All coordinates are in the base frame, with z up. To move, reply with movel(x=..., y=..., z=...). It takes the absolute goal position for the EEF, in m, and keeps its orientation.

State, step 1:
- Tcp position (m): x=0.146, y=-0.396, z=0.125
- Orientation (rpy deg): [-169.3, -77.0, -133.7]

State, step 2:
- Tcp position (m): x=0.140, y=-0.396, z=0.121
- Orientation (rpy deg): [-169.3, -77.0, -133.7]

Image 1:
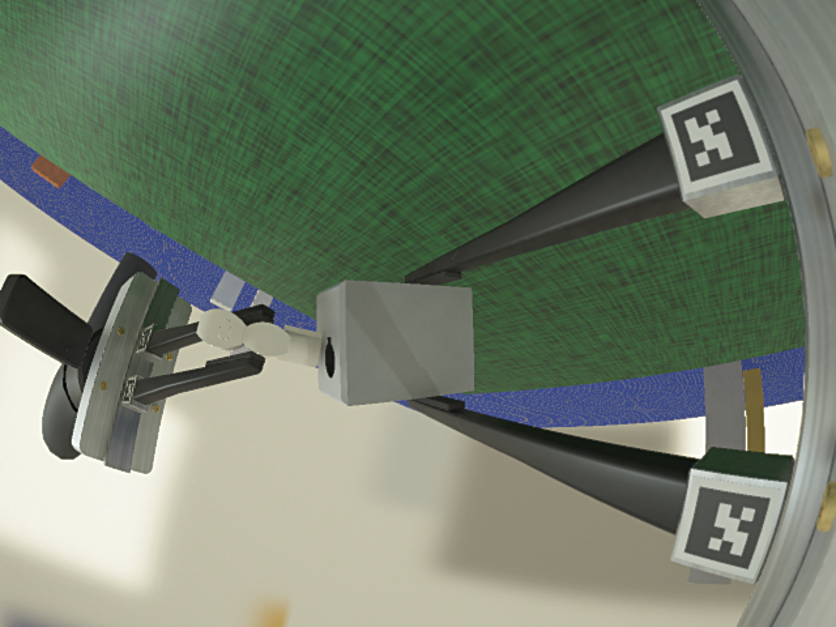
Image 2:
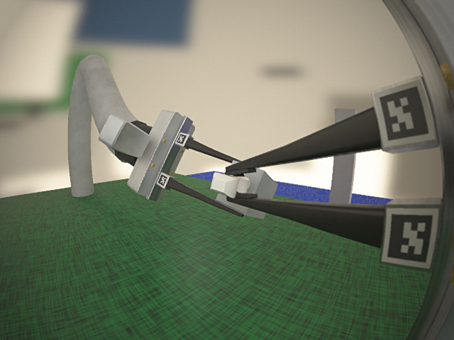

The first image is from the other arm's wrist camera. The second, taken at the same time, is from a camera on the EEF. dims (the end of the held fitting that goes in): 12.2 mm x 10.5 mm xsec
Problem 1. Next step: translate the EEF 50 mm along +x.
movel(x=0.190, y=-0.396, z=0.121)
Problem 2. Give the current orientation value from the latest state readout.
[-169.3, -77.0, -133.7]
